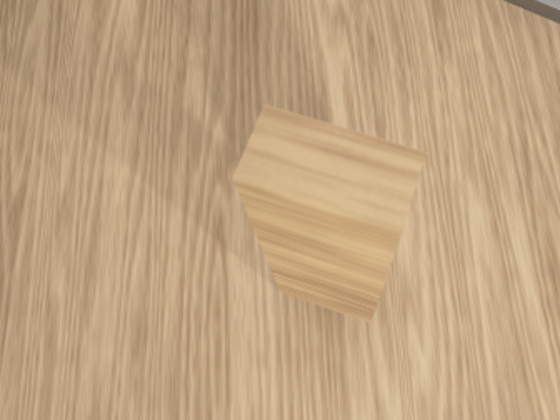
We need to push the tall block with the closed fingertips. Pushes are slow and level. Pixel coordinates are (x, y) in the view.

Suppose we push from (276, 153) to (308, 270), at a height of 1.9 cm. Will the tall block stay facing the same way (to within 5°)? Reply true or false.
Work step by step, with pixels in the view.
In the view, it goes mostly down.
The center of mass is at (332, 243). Projected to the push's height, it's at (332, 273).
The push's line passes left of the center of mass.
Pushing down, left of the center of mass, turns it counterclockwise.
Answer: false
